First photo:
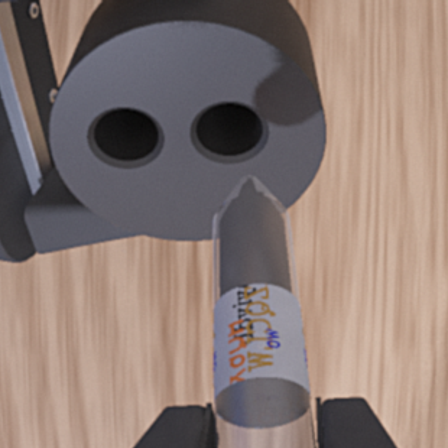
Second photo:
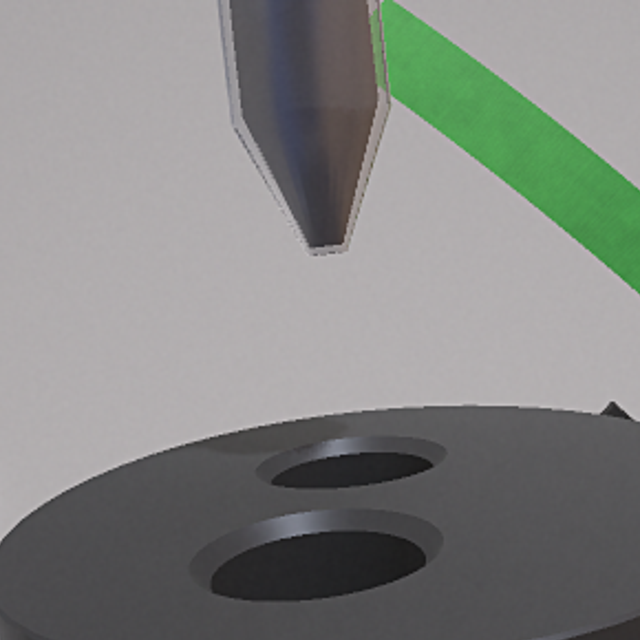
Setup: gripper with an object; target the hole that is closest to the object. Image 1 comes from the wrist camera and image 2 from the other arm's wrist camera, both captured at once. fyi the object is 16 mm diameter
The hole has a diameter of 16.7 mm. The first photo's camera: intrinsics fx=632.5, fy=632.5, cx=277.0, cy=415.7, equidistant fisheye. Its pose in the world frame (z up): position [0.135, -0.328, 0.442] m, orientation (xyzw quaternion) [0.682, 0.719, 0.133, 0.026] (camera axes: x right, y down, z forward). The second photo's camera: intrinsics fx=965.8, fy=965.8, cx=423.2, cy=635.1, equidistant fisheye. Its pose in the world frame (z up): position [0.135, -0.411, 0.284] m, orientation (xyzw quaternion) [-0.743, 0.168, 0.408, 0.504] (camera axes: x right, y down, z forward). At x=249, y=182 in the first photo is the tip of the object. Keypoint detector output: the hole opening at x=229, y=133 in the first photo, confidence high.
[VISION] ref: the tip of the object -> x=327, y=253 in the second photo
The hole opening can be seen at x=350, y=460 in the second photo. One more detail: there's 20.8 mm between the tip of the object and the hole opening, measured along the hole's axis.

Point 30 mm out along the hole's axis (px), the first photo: x=228, y=212
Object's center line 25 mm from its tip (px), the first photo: x=253, y=259
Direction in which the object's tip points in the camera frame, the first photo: [-0.07, -0.86, 0.51]
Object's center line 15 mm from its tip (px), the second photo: x=310, y=110
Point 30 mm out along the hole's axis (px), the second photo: x=322, y=162
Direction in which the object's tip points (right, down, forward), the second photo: [0.10, 0.91, 0.41]
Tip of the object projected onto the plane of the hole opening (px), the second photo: x=346, y=449
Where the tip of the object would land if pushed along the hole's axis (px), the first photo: x=247, y=130
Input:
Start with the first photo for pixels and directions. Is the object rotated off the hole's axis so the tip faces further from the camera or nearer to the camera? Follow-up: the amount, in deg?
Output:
1 degree further
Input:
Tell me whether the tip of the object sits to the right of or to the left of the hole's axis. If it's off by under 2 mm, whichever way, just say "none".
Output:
Right
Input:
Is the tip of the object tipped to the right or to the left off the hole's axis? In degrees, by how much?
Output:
1 degree left
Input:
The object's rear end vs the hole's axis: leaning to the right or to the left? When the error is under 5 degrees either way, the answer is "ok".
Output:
ok
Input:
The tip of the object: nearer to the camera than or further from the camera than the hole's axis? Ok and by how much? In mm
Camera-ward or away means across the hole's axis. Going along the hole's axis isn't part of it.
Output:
1 mm nearer
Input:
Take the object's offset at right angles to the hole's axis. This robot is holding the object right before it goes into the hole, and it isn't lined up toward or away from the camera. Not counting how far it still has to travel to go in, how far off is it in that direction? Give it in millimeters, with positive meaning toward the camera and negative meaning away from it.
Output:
+1 mm
